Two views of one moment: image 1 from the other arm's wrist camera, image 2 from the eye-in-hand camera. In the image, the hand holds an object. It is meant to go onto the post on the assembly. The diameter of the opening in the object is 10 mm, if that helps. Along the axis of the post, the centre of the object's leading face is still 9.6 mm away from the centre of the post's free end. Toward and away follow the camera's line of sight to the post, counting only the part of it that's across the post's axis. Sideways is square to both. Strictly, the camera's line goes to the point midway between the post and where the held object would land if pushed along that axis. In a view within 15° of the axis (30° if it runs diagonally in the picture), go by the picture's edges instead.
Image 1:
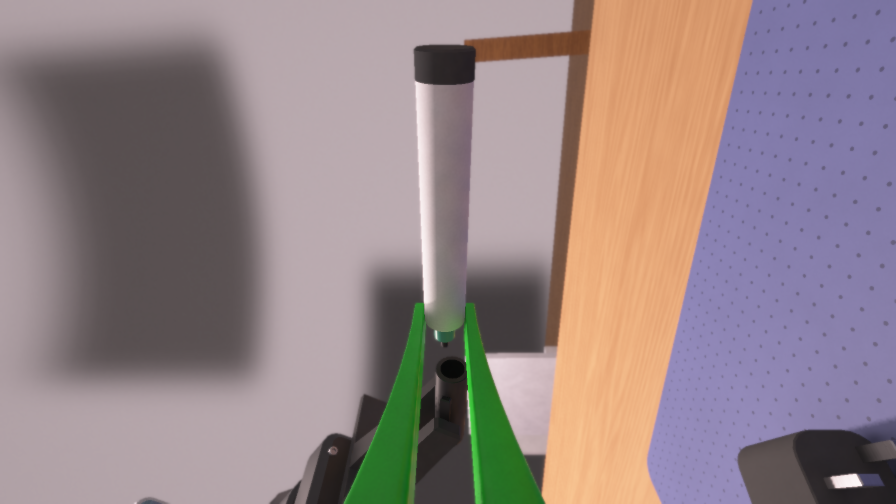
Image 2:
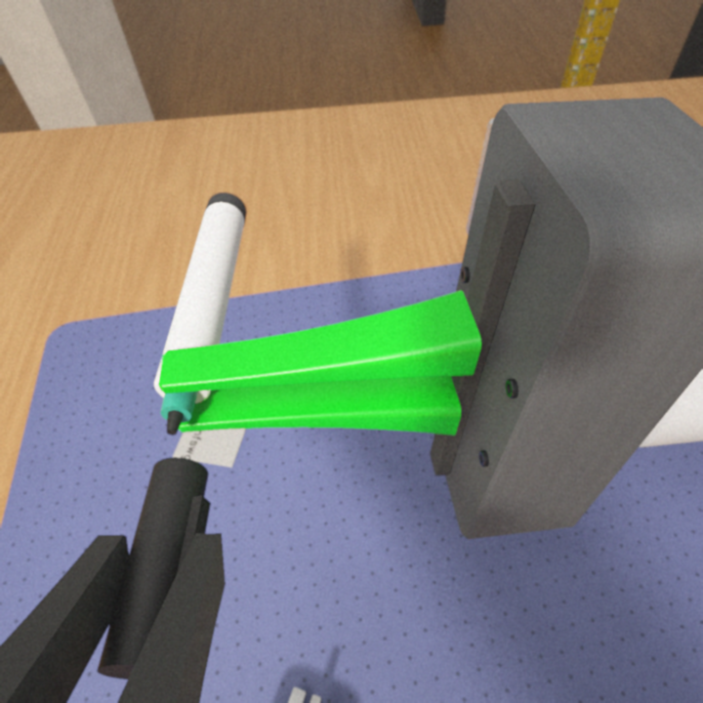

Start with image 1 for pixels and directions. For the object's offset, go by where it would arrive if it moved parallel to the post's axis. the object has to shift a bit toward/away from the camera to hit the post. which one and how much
away, 3.8 mm

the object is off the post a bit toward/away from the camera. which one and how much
toward, 3.8 mm

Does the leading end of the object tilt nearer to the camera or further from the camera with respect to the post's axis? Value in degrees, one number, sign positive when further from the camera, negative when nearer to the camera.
0

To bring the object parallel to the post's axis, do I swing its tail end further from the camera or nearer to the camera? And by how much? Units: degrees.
0 deg

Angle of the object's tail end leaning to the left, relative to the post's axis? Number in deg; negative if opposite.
1

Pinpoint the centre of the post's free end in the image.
[444, 345]

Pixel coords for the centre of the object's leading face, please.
[452, 368]

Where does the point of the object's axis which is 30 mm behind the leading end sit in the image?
[450, 413]

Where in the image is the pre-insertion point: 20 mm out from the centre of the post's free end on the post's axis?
[444, 378]

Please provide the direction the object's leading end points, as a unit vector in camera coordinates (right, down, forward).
[0.02, -0.83, -0.55]

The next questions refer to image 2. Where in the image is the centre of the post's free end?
[171, 432]

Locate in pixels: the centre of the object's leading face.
[181, 470]

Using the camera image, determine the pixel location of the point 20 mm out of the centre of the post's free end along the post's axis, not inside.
[153, 503]

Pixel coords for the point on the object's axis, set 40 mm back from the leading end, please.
[140, 643]

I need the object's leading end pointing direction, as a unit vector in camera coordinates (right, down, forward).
[-0.02, -0.73, 0.68]

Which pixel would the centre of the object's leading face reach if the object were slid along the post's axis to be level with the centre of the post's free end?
[188, 438]

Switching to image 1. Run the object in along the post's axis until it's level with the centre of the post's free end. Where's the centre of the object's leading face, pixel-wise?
[452, 352]
